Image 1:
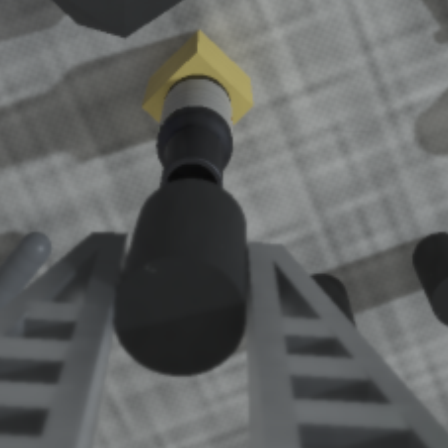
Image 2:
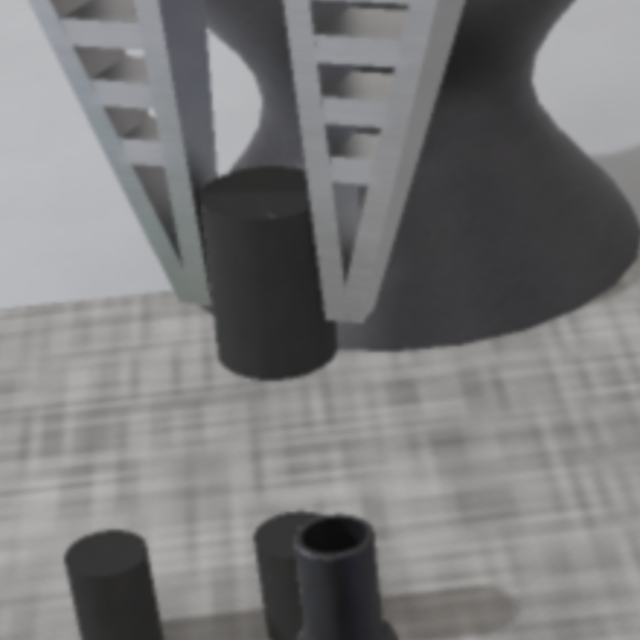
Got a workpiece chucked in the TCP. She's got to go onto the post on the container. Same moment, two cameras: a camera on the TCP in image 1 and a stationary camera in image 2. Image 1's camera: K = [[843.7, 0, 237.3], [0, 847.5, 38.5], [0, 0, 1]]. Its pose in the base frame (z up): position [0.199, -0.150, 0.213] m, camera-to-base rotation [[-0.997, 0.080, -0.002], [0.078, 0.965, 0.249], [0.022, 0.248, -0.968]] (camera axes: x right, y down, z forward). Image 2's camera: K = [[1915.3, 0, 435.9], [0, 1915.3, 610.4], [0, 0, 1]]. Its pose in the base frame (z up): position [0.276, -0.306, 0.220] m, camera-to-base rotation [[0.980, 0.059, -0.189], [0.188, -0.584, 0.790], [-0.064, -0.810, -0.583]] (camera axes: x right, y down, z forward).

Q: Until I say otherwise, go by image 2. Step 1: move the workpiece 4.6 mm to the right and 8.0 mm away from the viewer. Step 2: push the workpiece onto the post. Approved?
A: Yes. It's already straight, so go ahead.
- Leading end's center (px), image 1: [191, 229]
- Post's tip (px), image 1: [191, 187]
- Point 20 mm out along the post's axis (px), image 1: [187, 240]
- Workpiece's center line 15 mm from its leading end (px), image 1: [183, 285]
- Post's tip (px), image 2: [333, 535]
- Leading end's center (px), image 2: [278, 352]
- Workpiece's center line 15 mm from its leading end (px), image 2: [268, 245]
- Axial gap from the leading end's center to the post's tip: 34.2 mm
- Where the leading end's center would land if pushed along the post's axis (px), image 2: [305, 570]
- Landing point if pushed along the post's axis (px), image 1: [197, 140]
